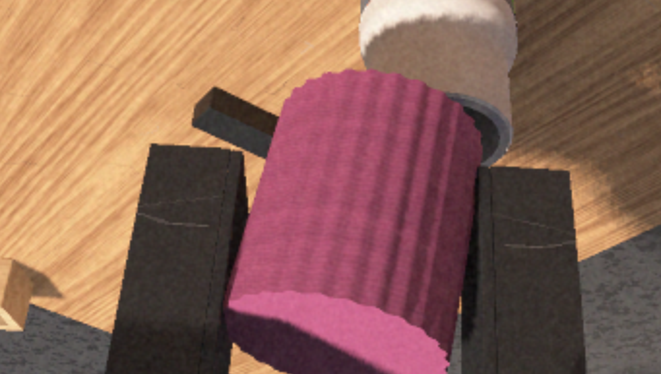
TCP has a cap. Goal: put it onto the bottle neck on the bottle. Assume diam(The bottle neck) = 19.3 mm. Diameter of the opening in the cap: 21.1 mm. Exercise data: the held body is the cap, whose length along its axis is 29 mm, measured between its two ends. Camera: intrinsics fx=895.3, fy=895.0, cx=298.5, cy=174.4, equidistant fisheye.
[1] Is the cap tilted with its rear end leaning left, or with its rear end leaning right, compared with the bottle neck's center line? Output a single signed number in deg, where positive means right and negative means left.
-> -9
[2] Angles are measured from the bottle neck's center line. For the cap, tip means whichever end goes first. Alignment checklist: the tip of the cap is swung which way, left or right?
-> right
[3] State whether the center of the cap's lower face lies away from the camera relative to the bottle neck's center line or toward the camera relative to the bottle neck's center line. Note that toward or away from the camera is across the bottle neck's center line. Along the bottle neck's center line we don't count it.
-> Toward
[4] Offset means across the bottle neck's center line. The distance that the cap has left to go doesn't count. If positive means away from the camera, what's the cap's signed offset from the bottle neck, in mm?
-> -5.3 mm
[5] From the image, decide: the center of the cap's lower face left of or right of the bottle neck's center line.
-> Left
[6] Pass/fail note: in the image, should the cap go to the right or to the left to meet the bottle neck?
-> To the right
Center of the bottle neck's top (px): (440, 140)
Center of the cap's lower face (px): (380, 137)
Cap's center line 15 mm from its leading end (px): (357, 239)
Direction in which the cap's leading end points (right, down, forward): [0.23, -0.81, 0.53]
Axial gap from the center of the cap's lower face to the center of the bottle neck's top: 3.5 mm
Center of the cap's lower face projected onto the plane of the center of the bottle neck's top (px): (381, 115)
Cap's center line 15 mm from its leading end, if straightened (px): (376, 241)
